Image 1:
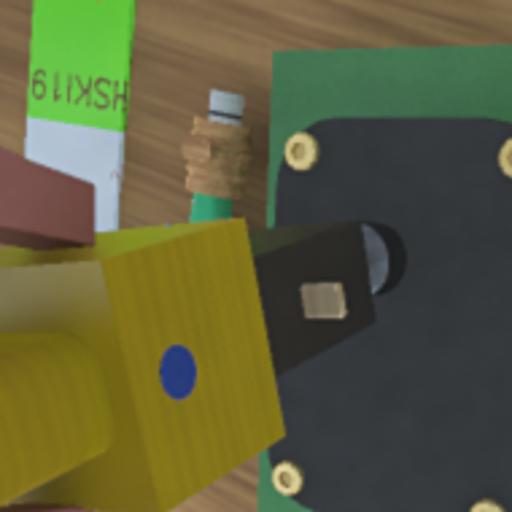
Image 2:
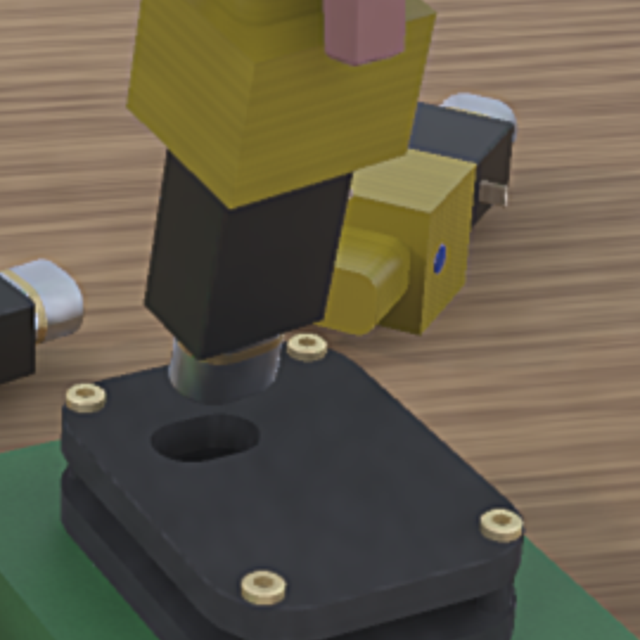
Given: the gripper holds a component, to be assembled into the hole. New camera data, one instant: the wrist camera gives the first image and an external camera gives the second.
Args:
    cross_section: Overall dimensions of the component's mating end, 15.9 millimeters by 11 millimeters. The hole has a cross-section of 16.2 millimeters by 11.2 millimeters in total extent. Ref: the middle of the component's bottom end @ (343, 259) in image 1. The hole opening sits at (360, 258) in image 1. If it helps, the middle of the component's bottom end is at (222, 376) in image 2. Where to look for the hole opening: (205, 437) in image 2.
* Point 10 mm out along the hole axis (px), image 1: (328, 258)
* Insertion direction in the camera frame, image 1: [0.47, -0.17, 0.87]
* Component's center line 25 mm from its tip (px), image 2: (247, 233)
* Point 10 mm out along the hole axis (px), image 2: (208, 376)
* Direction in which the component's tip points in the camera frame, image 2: [-0.11, 0.74, 0.67]
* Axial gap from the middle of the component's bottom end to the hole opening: 9 mm
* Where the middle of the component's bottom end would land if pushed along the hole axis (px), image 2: (219, 434)
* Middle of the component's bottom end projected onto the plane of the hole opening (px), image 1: (373, 259)

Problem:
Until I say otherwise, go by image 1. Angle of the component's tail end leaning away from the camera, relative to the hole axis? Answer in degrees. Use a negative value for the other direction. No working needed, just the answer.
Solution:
0

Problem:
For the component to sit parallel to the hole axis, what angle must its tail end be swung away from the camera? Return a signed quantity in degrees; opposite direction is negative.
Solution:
0

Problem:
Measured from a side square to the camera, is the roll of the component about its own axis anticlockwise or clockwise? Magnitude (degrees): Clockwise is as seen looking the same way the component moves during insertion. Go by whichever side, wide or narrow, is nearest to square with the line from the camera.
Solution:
Clockwise, 16 deg

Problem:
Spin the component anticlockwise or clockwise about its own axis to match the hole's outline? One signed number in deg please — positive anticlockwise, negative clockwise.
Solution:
-8

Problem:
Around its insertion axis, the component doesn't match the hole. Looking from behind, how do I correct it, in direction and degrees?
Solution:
Clockwise by 8°

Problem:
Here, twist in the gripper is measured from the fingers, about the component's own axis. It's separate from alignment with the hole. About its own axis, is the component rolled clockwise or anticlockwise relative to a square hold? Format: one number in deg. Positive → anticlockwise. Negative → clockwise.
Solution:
0
